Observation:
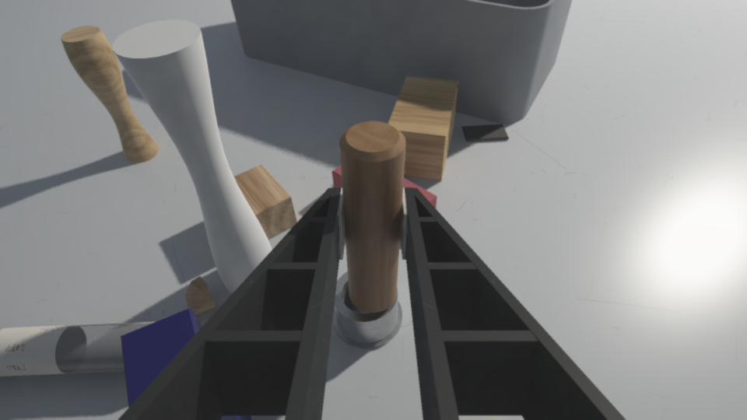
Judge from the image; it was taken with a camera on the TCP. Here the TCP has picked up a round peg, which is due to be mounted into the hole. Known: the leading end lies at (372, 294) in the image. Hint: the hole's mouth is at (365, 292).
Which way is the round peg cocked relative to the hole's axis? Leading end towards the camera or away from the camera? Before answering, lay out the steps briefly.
Leading end at (372, 294)
50 mm back along its center line: (372, 210)
If it were straight, that would be at (366, 213)
The difference has a component of 3.1 px away from the camera
At about 2.1 px/mm, that's 3.1 / 2.1 = 1.5 mm
Its rear end leans asin(1.5 / 50) = 2° that way, so its leading end points towards the camera
Final answer: towards
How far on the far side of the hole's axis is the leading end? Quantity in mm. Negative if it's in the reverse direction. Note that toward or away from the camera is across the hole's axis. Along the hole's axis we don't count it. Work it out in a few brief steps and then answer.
Leading end at (372, 294), hole at (365, 292)
Gap along the axis ≈ 0.6 mm
Pushed straight in, it lands at (372, 295)
Its miss has a component of 3.5 px towards the camera
Scale that way ≈ 2.0 px/mm
Offset = 3.5 / 2.0 = 1.8 mm
Final answer: -1.8
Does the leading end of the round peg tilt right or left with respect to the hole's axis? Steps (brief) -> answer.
Leading end at (372, 294)
50 mm back along its center line: (372, 210)
If it were straight, that would be at (366, 213)
The difference has a component of 6.1 px right
At about 2.9 px/mm, that's 6.1 / 2.9 = 2.1 mm
Its rear end leans asin(2.1 / 50) = 2° that way, so its leading end points left
Final answer: left
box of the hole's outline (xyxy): [341, 273, 388, 313]
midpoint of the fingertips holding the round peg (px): (372, 209)
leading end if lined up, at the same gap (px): (365, 291)
